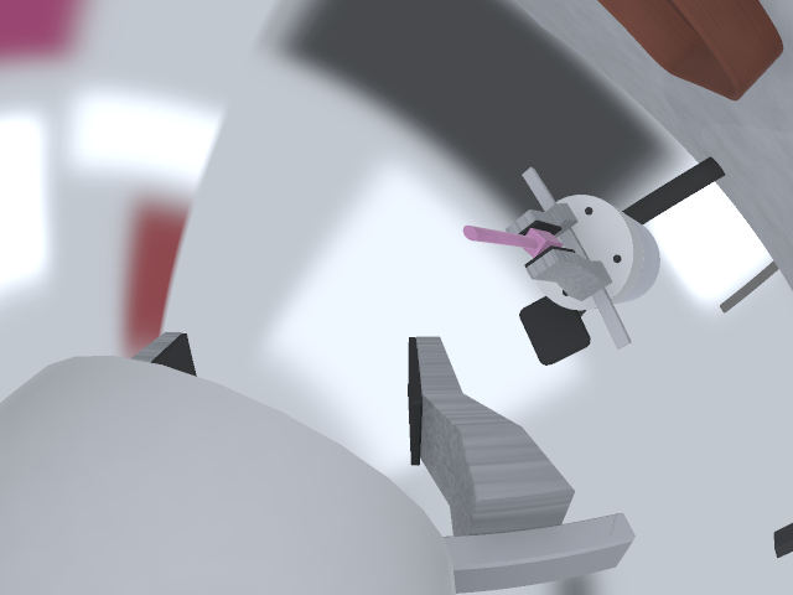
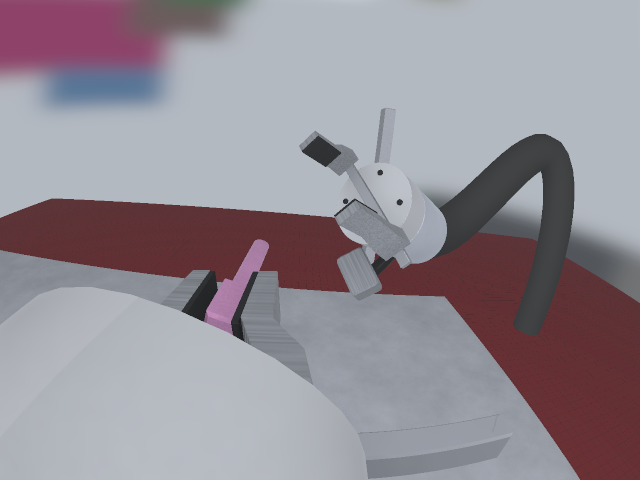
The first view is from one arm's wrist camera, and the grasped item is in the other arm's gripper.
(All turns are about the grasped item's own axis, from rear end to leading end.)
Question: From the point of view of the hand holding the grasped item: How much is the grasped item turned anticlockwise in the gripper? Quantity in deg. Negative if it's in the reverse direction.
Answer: -20
